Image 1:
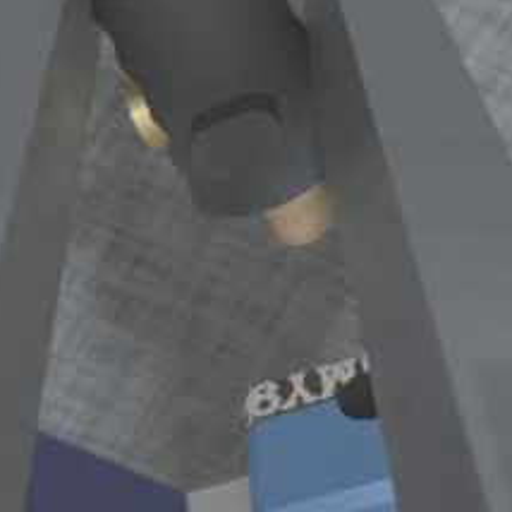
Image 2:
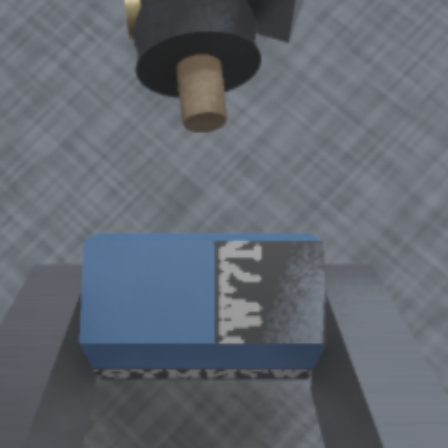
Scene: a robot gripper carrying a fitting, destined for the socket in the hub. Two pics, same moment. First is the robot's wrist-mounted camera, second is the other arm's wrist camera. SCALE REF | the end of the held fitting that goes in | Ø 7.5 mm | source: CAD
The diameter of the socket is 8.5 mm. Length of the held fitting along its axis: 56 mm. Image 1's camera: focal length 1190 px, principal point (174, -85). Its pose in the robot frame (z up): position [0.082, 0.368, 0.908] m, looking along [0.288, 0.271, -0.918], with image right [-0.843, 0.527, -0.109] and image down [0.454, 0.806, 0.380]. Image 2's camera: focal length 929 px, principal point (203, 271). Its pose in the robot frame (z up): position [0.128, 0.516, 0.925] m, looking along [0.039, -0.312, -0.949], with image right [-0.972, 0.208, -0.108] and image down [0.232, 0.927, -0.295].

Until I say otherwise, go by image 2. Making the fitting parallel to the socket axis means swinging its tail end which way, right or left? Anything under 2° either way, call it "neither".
Right
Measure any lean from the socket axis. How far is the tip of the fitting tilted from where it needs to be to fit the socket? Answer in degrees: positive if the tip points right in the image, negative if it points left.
+6°
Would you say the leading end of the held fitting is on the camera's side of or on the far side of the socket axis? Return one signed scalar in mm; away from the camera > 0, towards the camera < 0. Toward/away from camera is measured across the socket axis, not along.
2.0
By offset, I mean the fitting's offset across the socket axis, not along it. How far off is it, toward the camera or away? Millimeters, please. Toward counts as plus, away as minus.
-2.0 mm
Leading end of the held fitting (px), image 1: (304, 225)
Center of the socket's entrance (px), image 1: (369, 394)
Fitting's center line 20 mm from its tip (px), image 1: (236, 91)
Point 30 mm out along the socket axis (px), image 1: (296, 200)
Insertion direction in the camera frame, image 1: [0.34, 0.89, 0.31]
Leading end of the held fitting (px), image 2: (205, 122)
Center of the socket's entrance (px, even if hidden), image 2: (207, 264)
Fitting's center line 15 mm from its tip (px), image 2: (195, 42)
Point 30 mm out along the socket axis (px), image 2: (207, 89)
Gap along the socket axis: 25.1 mm
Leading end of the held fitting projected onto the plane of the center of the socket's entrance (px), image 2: (205, 268)
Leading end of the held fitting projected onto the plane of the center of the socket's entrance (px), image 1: (364, 384)
